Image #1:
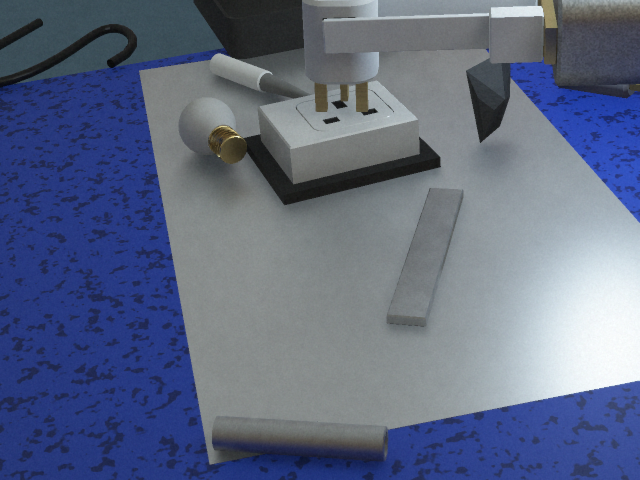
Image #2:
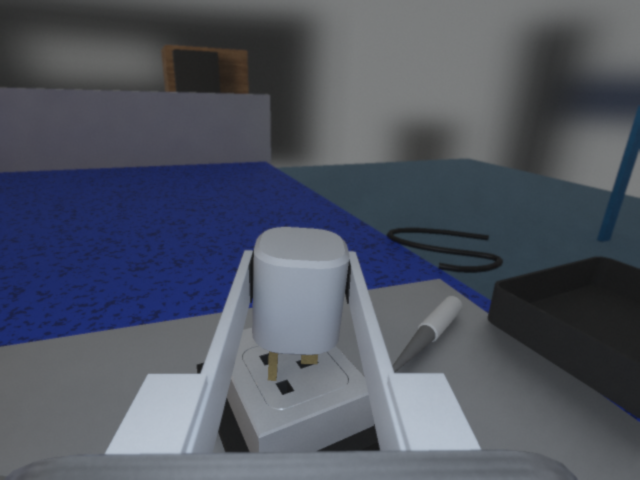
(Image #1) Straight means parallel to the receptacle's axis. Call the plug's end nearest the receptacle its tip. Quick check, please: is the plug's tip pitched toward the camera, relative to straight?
Yes
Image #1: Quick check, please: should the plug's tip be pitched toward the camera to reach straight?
No
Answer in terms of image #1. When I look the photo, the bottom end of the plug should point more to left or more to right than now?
right
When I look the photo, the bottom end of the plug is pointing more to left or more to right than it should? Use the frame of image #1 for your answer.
left
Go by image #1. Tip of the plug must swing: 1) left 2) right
2
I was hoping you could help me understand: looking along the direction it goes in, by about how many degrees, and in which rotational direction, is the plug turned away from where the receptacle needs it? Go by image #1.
26° clockwise
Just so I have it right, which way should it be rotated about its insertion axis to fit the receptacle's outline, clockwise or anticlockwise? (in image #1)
Anticlockwise
